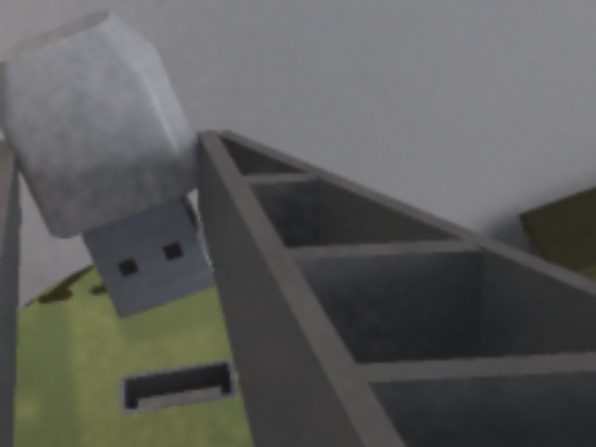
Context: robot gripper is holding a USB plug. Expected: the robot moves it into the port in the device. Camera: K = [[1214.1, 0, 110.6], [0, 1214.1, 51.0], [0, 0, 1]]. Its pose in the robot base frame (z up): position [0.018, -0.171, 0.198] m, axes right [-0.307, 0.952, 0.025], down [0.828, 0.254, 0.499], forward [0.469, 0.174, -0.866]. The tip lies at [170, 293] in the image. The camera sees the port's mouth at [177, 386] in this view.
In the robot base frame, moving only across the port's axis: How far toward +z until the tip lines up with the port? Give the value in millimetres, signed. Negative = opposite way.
3
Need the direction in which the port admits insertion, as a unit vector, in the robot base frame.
[0.88, 0.48, 0.00]
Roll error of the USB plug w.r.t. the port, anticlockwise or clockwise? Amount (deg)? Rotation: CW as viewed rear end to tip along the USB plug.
0°
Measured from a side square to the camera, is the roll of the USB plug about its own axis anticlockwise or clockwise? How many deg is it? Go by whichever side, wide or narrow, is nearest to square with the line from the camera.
clockwise, 11°
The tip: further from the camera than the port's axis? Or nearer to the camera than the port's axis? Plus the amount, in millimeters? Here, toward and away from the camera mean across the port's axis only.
further, 3 mm
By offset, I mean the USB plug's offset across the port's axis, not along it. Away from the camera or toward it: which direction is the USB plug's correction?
Toward the camera.
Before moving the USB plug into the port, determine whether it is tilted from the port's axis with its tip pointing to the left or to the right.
right
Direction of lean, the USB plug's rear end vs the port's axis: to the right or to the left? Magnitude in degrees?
left, 11°
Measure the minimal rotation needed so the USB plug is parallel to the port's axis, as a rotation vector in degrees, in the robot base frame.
[-7, 12, -12]
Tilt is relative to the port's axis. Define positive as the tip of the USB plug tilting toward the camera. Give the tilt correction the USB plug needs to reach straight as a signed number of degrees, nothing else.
-15
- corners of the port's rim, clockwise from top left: [123, 379], [228, 363], [232, 393], [125, 410]
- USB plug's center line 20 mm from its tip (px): [100, 137]
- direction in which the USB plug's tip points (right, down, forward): [0.39, 0.89, 0.25]
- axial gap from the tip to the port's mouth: 11 mm
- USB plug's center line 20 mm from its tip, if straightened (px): [137, 148]
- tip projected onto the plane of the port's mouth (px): [185, 363]
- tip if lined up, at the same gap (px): [161, 315]
